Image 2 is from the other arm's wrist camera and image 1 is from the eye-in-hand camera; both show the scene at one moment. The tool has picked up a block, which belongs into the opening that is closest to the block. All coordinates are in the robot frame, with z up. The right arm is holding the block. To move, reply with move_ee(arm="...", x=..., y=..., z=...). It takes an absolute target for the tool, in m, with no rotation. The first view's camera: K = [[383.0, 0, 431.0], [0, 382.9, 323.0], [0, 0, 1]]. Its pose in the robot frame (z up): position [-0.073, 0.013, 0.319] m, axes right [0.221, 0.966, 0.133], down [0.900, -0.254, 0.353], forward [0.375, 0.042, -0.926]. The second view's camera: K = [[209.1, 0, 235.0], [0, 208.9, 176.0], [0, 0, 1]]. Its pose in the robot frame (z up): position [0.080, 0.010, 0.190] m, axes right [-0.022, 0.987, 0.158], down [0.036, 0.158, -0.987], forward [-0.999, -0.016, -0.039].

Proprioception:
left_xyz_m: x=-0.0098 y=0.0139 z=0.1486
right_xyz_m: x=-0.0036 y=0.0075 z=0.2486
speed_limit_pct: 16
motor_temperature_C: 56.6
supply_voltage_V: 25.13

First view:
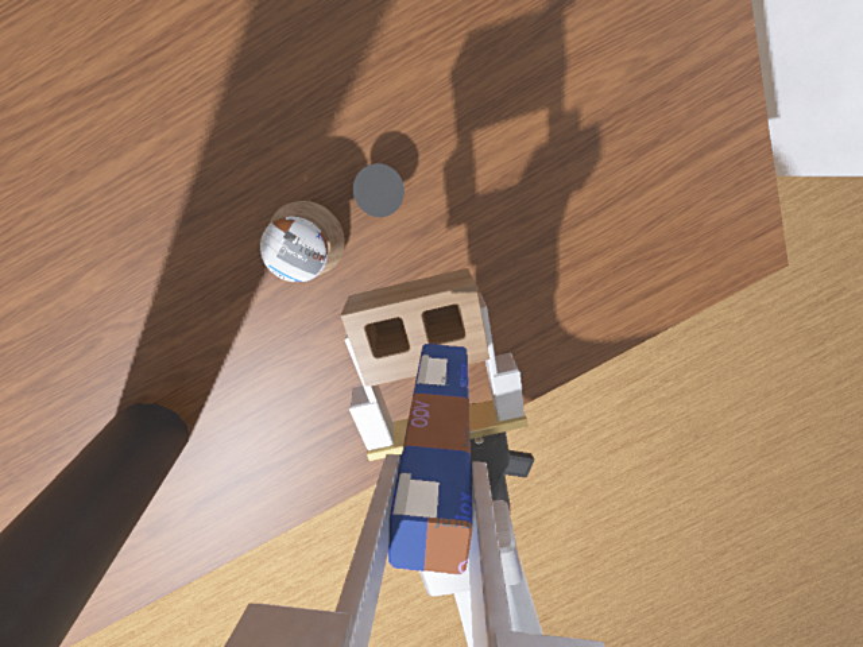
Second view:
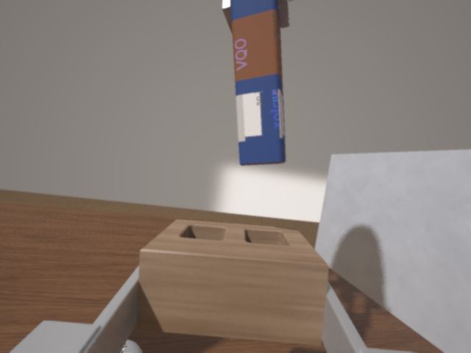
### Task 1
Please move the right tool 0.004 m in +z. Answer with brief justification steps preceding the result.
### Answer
Now at x=-0.0036 y=0.0075 z=0.2486
Move by x=0.0000 y=0.0000 z=0.0040
x: -0.0036 + 0.0000 = -0.0036
y: 0.0075 + 0.0000 = 0.0075
z: 0.2486 + 0.0040 = 0.2526
=> move_ee(arm="right", x=-0.0036, y=0.0075, z=0.2526)
